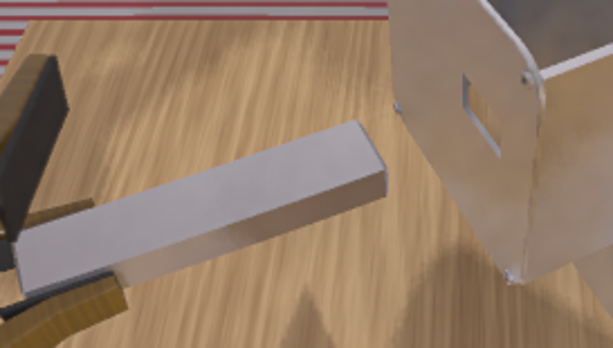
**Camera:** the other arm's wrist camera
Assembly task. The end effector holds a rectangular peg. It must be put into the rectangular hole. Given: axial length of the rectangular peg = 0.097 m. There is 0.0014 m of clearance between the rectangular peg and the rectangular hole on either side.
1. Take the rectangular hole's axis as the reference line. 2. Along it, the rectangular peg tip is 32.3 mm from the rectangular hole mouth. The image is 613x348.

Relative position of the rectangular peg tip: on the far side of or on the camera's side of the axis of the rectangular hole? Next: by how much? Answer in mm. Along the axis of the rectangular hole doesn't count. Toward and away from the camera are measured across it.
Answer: camera's side, 1 mm
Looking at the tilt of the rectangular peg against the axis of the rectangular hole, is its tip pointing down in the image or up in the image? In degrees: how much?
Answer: down, 1°
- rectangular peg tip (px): (375, 156)
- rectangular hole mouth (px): (481, 115)
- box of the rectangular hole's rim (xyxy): [462, 72, 502, 159]
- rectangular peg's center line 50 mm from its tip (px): (194, 219)
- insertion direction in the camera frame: [0.91, -0.31, 0.27]
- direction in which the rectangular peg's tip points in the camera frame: [0.92, -0.30, 0.26]
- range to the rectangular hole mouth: 25.3 cm
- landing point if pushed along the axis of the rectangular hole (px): (482, 115)
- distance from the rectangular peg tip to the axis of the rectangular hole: 1 mm
